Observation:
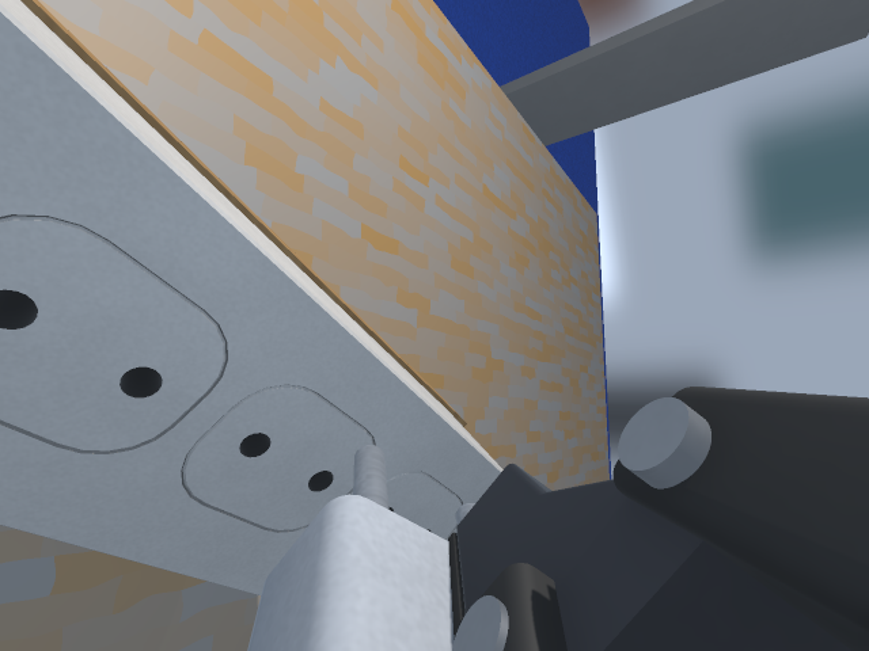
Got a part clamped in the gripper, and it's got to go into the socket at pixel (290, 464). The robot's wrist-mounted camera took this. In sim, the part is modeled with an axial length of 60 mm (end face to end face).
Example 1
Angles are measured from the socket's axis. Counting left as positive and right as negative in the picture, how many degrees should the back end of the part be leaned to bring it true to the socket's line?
-17°

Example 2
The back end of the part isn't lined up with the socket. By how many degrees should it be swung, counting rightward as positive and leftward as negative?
+17°

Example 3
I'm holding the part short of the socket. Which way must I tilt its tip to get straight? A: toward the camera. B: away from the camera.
A

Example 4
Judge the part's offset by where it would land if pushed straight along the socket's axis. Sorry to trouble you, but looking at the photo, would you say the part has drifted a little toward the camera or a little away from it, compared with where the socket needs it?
toward

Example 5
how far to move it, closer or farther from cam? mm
farther, 12 mm

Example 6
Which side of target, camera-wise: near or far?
Near.

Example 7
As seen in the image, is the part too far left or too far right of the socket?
Too far right

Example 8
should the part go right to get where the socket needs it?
no

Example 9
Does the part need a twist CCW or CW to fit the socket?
It needs a 13° twist CW.
